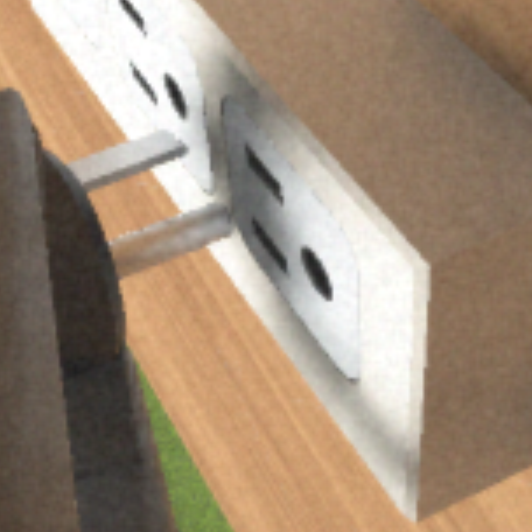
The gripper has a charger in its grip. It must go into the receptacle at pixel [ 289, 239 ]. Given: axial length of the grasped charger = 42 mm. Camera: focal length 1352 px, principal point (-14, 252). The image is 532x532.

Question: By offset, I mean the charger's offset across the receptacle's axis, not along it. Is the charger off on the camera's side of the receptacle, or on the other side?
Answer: the other side
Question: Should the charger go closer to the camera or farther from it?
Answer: Closer
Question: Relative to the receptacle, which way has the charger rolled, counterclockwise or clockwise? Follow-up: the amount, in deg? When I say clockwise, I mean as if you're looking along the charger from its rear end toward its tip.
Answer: counterclockwise, 18°
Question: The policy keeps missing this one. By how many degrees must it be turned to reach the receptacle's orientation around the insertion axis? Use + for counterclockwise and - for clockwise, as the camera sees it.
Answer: -18°
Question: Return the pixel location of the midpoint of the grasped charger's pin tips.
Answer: (204, 199)
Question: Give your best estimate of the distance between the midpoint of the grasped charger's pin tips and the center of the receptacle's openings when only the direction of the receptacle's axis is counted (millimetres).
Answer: 3 mm
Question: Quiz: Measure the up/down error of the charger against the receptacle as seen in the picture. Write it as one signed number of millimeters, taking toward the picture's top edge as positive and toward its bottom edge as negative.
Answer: +9 mm
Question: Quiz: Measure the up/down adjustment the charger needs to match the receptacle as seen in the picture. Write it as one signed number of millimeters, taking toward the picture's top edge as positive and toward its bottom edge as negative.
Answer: -9 mm
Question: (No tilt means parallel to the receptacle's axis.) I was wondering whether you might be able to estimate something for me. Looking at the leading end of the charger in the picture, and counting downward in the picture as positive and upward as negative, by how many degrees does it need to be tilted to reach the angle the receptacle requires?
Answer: -3°
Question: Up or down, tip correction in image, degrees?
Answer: Up 3°
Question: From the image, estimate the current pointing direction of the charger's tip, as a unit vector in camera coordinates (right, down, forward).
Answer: [0.93, -0.35, 0.15]
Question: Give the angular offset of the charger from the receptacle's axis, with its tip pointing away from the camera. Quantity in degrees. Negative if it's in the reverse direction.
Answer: 3
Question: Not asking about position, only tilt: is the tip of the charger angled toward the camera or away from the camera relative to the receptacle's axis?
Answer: away
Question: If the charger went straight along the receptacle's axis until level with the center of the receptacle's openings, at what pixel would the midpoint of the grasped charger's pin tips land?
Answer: (228, 188)
